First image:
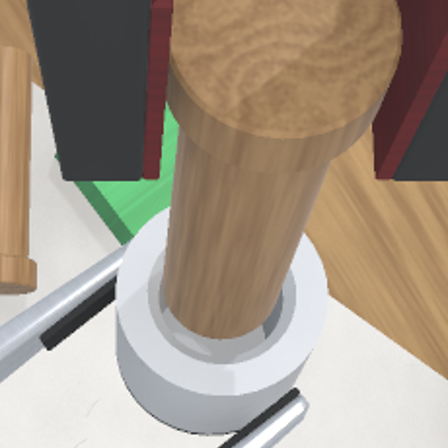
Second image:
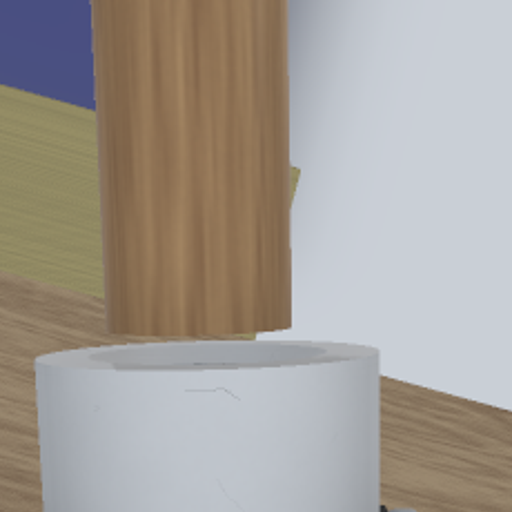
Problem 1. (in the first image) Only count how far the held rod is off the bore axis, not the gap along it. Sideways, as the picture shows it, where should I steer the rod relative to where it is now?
Further right

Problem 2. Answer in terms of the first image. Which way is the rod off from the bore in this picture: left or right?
left
